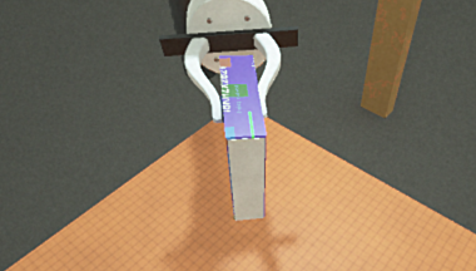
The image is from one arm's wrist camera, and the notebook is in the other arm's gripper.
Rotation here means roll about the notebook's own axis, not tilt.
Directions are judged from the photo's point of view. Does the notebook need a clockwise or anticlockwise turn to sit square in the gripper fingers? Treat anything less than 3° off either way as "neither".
anticlockwise
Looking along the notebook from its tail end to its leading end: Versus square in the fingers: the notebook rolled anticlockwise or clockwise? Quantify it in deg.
4° anticlockwise
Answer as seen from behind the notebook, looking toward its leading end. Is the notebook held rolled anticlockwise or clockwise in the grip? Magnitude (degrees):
4° anticlockwise
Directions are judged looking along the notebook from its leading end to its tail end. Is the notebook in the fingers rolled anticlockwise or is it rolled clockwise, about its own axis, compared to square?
clockwise
